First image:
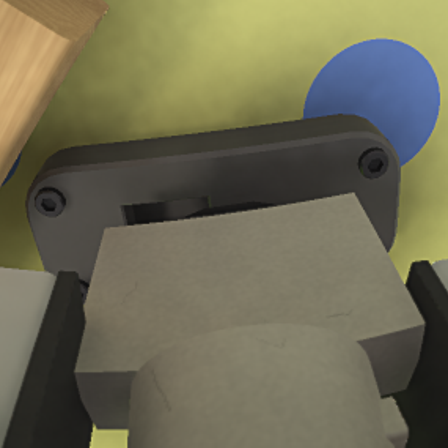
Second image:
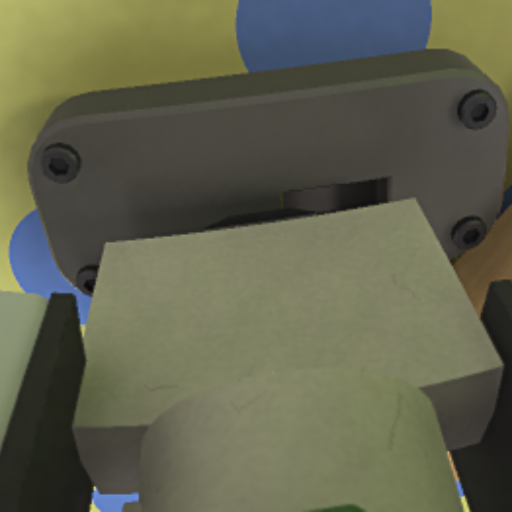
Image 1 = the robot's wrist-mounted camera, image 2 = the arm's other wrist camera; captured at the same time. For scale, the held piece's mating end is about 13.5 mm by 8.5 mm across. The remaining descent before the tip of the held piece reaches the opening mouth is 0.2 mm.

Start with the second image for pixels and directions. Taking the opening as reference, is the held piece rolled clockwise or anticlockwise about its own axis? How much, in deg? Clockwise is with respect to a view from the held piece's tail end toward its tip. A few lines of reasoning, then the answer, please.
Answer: Across its tip, its midline runs from (231, 231) to (291, 222)
Matched to the opening, that would run from (231, 231) to (291, 223)
So it's rolled about 1° anticlockwise
=> 1° anticlockwise

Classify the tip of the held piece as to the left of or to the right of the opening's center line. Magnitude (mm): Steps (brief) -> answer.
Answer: Tip at (261, 227), opening at (337, 214)
Gap along the axis ≈ 0.2 mm
Pushed straight in, it lands at (261, 226)
Its miss has a component of 77.5 px to the left
Scale that way ≈ 7.71 px/mm
Offset = 77.5 / 7.71 = 10.1 mm
=> 10.1 mm left

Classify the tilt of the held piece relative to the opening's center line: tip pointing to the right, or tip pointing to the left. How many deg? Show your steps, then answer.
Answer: Tip at (261, 227)
30 mm back along its center line: (284, 408)
If it were straight, that would be at (283, 410)
The difference has a component of 1.8 px to the right
At about 11.05 px/mm, that's 1.8 / 11.05 = 0.2 mm
Its tail end leans asin(0.2 / 30) = 0° that way
=> 0°

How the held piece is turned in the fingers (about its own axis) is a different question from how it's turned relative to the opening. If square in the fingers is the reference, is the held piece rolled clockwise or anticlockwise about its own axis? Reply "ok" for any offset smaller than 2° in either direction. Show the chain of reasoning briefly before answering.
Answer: Across its tip, its midline runs from (231, 231) to (291, 222)
Square in the fingers, that would run from (231, 227) to (291, 226)
So it's rolled about 9° anticlockwise
=> anticlockwise
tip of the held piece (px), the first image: (230, 217)
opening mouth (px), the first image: (168, 225)
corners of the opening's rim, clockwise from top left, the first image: (122, 206), (207, 198), (213, 242), (132, 249)
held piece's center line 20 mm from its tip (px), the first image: (241, 302)
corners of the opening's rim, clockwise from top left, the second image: (283, 194), (388, 178), (388, 232), (288, 247)
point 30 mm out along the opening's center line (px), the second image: (392, 389)
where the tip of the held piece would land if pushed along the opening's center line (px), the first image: (230, 217)
